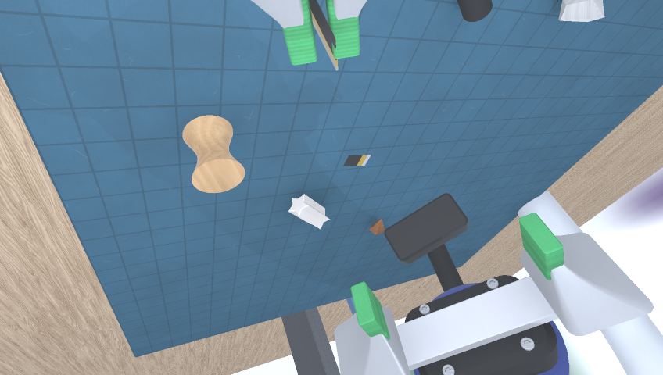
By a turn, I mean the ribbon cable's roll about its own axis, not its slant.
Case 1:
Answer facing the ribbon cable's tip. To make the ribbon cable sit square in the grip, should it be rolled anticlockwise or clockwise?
Anticlockwise
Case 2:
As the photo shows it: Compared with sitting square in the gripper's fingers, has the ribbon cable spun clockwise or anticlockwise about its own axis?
Anticlockwise
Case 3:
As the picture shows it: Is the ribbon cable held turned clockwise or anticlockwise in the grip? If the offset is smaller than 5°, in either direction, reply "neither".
Anticlockwise
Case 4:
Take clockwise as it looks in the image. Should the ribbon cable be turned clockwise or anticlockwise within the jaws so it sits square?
Clockwise
